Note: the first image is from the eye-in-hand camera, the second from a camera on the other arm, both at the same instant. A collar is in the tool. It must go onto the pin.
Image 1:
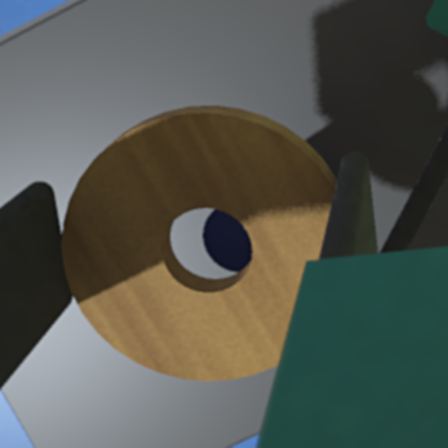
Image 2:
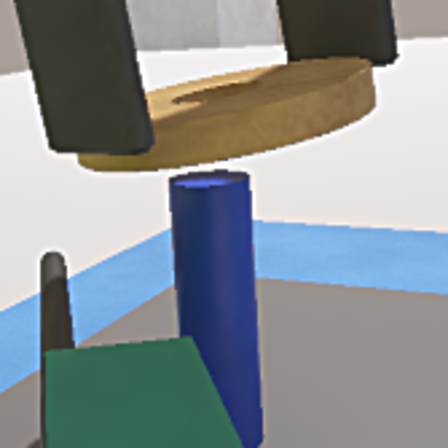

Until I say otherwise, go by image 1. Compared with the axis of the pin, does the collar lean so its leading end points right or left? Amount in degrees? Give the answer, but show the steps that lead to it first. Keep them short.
Leading end at x=214, y=238
10 mm back along its center line: x=201, y=262
If it were straight, that would be at x=192, y=258
The difference has a component of 8.4 px right
At about 6.98 px/mm, that's 8.4 / 6.98 = 1.2 mm
Its tail end leans asin(1.2 / 10) = 7° that way, so its leading end points left
Answer: left, 7°
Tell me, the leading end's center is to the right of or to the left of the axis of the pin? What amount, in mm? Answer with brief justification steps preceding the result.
Leading end at x=214, y=238, pin at x=238, y=237
Gap along the axis ≈ 6.4 mm
Pushed straight on, it lands at x=227, y=226
Its miss has a component of 11.3 px left
Scale that way ≈ 6.27 px/mm
Offset = 11.3 / 6.27 = 1.8 mm
Answer: left, 1.8 mm
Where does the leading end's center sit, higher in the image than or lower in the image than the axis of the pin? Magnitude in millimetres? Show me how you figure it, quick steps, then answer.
Leading end at x=214, y=238, pin at x=238, y=237
Gap along the axis ≈ 6.4 mm
Pushed straight on, it lands at x=227, y=226
Its miss has a component of 10.2 px toward the top of the picture
Scale that way ≈ 6.17 px/mm
Offset = 10.2 / 6.17 = 1.7 mm
Answer: higher, 1.7 mm
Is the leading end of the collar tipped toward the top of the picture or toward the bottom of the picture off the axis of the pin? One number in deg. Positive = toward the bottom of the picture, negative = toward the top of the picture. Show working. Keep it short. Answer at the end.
Leading end at x=214, y=238
10 mm back along its center line: x=201, y=262
If it were straight, that would be at x=192, y=258
The difference has a component of 4.2 px toward the bottom of the picture
At about 6.85 px/mm, that's 4.2 / 6.85 = 0.6 mm
Its tail end leans asin(0.6 / 10) = 3° that way, so its leading end points toward the top of the picture
Answer: -3
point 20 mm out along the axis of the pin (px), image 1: x=197, y=277
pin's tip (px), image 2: x=208, y=177
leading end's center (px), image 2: x=224, y=131
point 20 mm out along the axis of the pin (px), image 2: x=200, y=32
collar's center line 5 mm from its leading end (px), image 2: x=217, y=95
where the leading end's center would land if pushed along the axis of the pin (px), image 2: x=226, y=176
